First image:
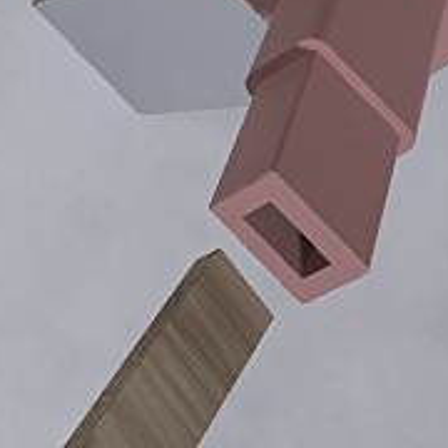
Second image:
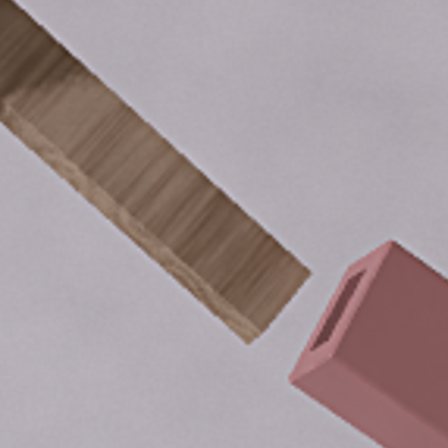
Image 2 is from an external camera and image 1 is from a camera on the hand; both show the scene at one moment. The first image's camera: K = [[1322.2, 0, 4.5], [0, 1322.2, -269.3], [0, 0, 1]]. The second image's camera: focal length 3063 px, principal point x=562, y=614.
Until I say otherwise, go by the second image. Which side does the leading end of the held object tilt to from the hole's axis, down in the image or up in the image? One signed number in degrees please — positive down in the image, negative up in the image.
7
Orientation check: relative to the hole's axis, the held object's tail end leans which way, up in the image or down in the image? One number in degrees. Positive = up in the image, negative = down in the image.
7
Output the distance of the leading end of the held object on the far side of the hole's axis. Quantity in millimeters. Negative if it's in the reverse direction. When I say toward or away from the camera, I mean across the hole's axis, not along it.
7.7
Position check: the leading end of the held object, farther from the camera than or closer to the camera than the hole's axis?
farther
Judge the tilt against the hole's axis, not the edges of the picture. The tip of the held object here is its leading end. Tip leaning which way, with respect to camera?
Toward the camera.
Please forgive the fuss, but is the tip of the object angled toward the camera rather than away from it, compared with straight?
Yes
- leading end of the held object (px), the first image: x=234, y=288
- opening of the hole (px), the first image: x=286, y=240
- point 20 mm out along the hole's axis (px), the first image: x=249, y=353
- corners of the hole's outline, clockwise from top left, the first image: x=241, y=217, x=270, y=201, x=332, y=264, x=302, y=279
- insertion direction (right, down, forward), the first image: [0.40, -0.38, 0.83]
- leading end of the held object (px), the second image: x=280, y=309
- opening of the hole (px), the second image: x=338, y=309
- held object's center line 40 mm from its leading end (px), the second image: x=41, y=93
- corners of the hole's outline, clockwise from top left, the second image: x=348, y=279, x=367, y=266, x=328, y=340, x=309, y=352
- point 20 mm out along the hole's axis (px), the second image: x=208, y=218
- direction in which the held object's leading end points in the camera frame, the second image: [0.72, 0.65, 0.22]
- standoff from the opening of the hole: 4.5 mm
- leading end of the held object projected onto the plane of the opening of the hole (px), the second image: x=308, y=328
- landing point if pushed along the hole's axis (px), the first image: x=242, y=264
